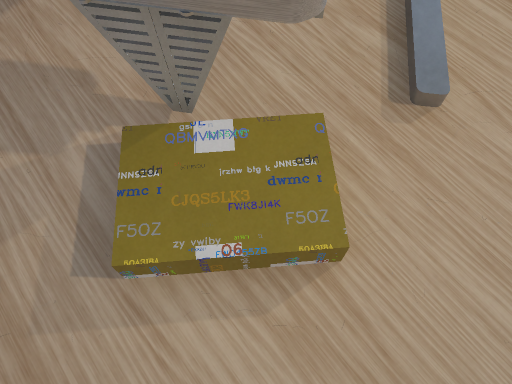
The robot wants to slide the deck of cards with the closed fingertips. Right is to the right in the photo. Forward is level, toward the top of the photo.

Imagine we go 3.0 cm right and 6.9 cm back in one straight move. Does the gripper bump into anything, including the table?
Yes.
